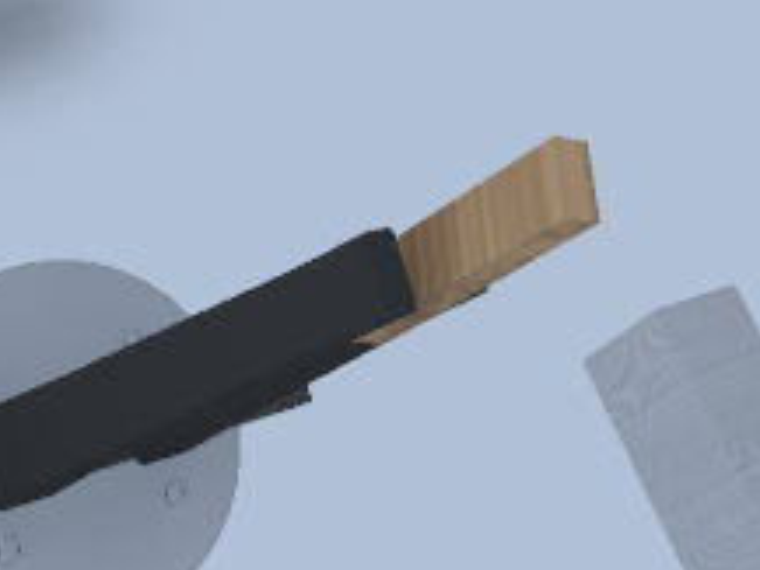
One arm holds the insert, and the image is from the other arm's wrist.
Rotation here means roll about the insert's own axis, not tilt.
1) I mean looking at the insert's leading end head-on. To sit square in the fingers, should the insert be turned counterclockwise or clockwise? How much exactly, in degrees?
counterclockwise, 18°
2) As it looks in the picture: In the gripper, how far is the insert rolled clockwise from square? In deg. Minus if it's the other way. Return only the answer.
18
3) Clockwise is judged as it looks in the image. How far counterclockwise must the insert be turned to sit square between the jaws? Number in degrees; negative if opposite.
18
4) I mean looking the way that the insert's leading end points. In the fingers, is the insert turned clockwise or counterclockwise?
counterclockwise
